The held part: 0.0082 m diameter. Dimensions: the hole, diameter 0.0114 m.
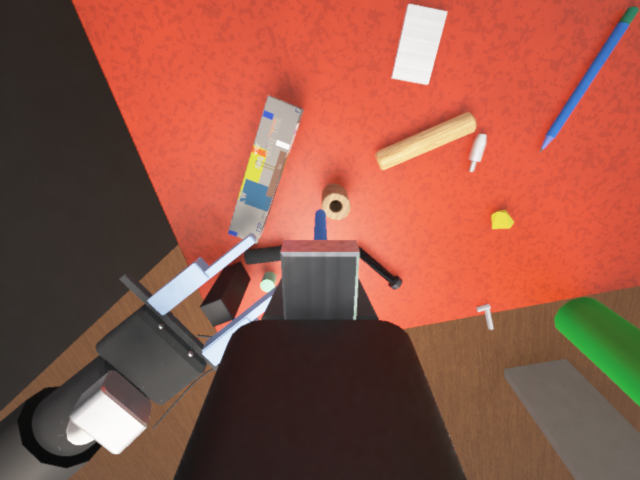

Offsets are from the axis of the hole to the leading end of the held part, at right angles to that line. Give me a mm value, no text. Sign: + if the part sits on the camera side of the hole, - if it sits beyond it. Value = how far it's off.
9.2

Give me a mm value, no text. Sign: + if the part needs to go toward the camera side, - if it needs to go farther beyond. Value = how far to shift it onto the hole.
-9.2

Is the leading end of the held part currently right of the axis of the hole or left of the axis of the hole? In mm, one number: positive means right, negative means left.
-13.2

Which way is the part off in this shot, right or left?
It's off to the left.

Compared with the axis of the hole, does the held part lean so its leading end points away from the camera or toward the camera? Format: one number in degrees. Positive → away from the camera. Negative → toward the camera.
0

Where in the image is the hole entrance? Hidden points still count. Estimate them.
(335, 206)

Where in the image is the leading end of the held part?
(320, 208)

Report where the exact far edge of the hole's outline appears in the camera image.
(336, 212)

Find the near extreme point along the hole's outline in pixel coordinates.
(335, 200)

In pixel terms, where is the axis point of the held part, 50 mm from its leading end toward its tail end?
(320, 231)

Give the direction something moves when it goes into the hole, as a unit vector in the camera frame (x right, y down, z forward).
[0.00, -0.38, 0.92]

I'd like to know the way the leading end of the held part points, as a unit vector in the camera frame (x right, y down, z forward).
[0.00, -0.38, 0.92]

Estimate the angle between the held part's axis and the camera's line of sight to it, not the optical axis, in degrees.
17°

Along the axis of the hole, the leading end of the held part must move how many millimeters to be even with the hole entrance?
Unclear from this far: about 9 to 38 mm. A closer look would help.

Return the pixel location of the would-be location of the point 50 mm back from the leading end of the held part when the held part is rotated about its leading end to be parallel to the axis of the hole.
(320, 231)

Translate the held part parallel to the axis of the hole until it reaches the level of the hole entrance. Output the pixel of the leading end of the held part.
(320, 197)
